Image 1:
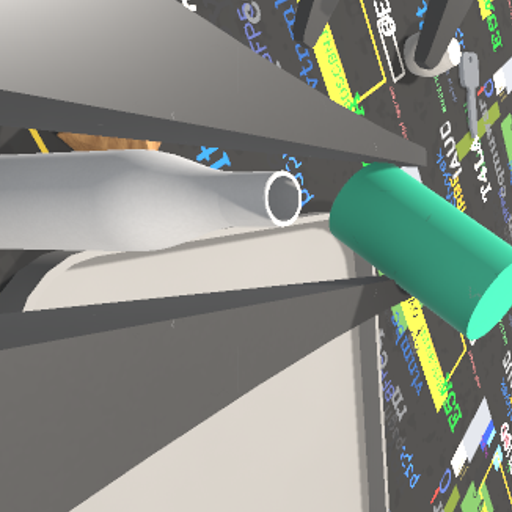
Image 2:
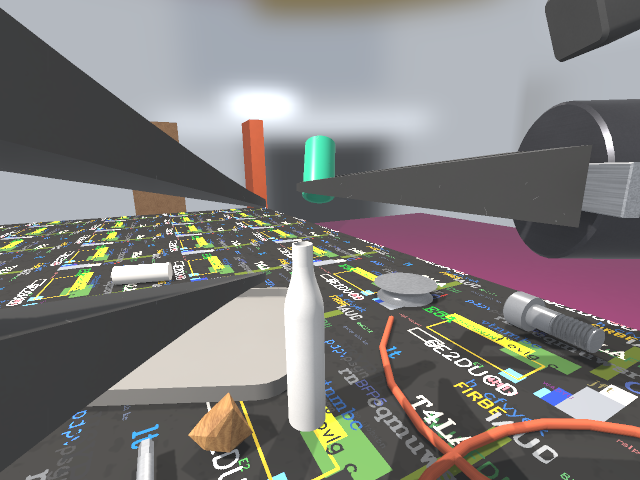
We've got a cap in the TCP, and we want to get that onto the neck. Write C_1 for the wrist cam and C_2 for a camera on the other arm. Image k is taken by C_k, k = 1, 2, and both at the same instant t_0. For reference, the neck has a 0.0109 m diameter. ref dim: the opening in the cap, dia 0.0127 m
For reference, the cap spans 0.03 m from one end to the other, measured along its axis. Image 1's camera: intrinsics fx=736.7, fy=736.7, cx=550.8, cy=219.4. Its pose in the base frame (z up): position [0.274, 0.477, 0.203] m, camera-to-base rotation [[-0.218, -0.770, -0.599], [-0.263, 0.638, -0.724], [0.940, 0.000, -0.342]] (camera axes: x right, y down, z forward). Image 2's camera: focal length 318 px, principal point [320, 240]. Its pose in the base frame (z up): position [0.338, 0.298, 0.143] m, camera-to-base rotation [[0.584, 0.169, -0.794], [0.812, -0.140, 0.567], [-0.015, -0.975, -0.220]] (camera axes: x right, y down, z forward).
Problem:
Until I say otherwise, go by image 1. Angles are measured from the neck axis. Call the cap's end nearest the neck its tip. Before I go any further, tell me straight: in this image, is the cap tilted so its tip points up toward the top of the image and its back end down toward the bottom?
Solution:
Yes
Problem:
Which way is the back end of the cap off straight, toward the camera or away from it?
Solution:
Toward the camera, by 1.7°.
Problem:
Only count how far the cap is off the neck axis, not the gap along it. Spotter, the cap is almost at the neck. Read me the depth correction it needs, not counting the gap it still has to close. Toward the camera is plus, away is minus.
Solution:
-9 mm
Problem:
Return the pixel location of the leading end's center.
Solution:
[363, 199]
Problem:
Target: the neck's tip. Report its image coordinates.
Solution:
[284, 198]
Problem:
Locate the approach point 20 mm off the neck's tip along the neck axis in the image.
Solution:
[372, 197]
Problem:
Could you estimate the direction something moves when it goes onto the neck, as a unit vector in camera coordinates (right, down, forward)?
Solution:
[-0.94, 0.00, 0.34]
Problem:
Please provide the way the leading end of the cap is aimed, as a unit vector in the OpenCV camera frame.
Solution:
[-0.79, -0.53, 0.30]
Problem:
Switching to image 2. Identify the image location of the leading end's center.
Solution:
[318, 196]
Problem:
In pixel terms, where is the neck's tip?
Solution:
[302, 243]
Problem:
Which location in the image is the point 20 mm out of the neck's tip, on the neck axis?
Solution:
[301, 204]
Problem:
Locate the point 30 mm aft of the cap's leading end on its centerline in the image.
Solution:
[320, 145]
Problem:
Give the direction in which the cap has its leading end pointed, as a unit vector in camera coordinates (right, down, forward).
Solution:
[-0.03, 0.94, -0.33]
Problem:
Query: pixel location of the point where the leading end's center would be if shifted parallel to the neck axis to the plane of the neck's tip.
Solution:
[319, 243]
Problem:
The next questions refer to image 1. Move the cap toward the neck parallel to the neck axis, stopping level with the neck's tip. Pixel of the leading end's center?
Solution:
[251, 200]
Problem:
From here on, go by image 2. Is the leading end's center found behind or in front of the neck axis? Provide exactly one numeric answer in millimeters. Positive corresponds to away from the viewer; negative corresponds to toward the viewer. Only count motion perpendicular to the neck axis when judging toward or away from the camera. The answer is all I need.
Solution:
0
